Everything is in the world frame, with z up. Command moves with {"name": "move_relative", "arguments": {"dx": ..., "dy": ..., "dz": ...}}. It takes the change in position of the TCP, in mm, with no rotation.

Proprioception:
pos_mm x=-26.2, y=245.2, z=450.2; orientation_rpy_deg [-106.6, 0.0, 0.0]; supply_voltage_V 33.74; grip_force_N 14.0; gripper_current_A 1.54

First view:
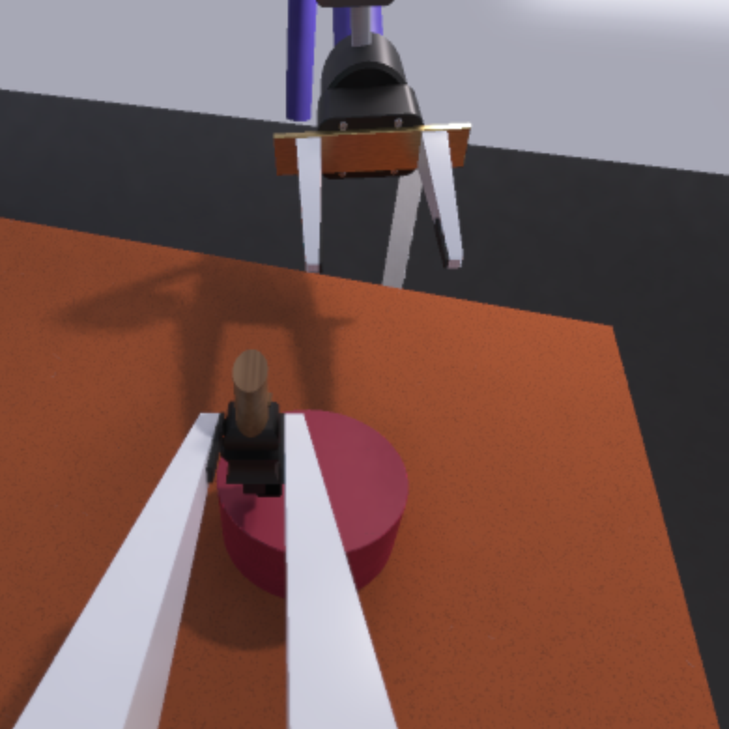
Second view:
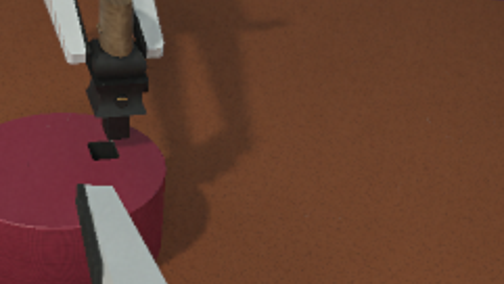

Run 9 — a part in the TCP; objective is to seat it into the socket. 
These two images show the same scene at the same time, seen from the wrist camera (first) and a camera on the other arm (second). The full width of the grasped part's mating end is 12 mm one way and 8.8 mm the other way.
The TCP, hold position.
{"name": "move_relative", "arguments": {"dx": 0.0, "dy": 0.0, "dz": 0.0}}

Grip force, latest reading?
14.0 N
